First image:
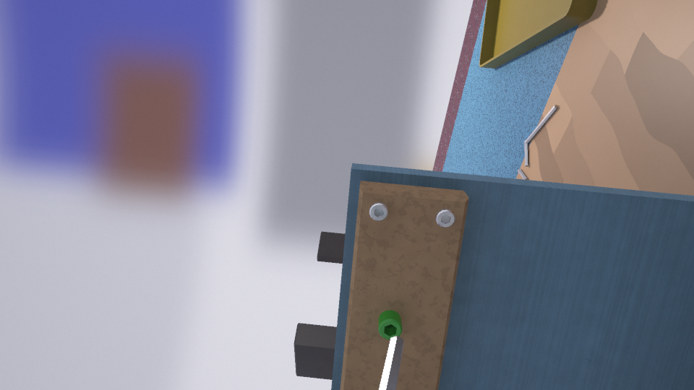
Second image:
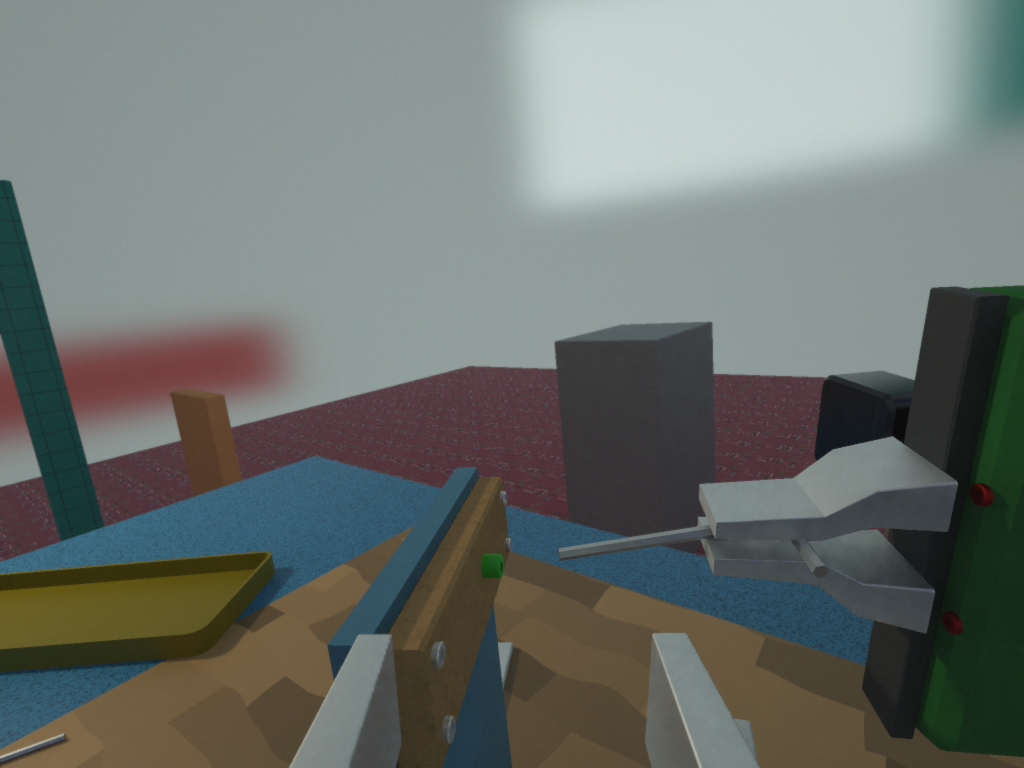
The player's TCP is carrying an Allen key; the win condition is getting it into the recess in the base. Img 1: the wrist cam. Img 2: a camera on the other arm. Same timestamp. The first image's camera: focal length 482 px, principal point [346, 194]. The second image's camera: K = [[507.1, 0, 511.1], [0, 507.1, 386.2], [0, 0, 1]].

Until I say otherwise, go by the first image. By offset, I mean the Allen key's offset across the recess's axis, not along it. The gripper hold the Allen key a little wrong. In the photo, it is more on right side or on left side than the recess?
Right side
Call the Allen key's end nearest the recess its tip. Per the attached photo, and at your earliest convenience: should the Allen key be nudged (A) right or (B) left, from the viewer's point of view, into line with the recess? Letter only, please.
B
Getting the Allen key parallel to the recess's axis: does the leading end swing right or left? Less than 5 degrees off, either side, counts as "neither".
left
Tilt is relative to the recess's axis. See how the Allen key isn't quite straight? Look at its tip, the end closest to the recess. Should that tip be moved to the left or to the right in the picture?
Left
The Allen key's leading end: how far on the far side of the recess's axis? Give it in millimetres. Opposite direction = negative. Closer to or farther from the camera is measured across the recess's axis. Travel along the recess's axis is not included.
-6.4
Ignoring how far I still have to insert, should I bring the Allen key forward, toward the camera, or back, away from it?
I should bring it back.
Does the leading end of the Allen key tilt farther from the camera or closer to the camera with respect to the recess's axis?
farther
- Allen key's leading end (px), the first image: [397, 341]
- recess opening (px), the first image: [390, 330]
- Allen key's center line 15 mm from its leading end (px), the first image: [389, 381]
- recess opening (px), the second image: [501, 566]
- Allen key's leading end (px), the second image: [559, 554]
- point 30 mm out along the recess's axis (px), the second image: [612, 565]
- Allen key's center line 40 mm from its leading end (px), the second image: [705, 532]
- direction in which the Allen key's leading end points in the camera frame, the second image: [-0.96, 0.22, 0.20]
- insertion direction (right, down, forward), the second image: [-0.98, 0.06, 0.17]
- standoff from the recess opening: 15.5 mm
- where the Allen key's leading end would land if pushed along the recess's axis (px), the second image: [506, 554]
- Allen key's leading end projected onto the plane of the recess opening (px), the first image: [394, 308]
